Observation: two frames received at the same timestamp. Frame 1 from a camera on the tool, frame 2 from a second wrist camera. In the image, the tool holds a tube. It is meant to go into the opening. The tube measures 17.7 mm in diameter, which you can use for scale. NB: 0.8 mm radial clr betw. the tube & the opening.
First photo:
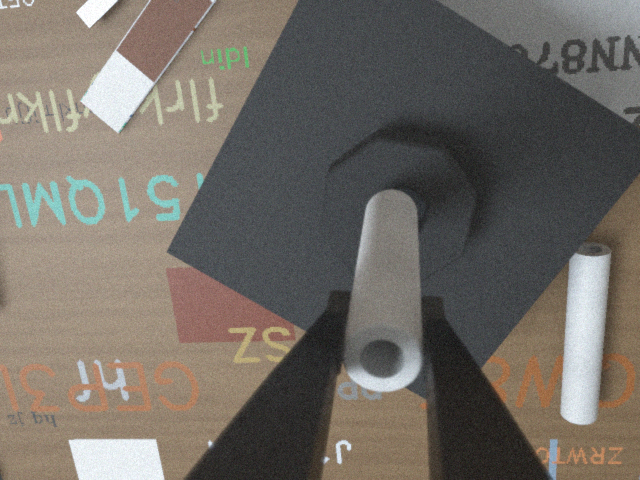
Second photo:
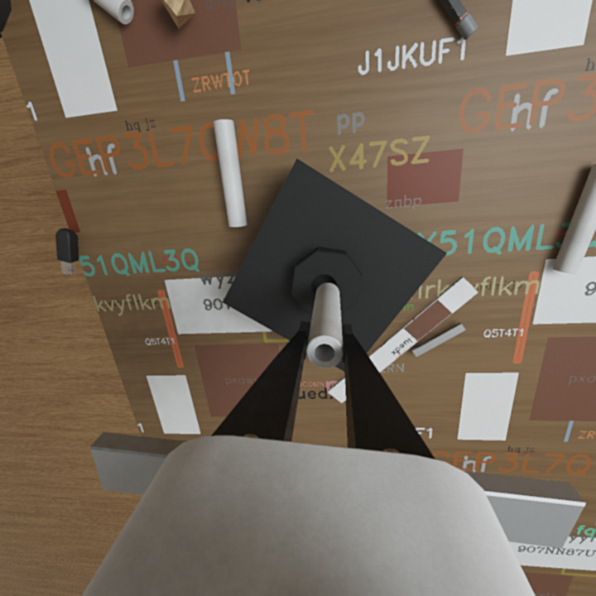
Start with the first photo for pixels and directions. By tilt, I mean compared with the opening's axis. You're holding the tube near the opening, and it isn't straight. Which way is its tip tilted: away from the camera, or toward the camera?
toward
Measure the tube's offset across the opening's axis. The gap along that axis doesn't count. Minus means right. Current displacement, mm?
3.1 mm
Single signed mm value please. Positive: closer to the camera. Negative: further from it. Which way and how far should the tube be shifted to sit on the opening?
-2.9
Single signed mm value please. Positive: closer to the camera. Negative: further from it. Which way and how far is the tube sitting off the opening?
2.9
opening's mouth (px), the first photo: (400, 214)
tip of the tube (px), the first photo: (391, 214)
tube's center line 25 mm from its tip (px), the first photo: (389, 242)
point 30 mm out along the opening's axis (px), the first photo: (399, 244)
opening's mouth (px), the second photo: (324, 286)
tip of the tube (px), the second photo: (327, 293)
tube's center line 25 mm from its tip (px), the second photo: (327, 305)
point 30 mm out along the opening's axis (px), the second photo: (322, 300)
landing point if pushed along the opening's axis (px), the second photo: (327, 290)
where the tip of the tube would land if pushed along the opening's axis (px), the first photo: (391, 206)
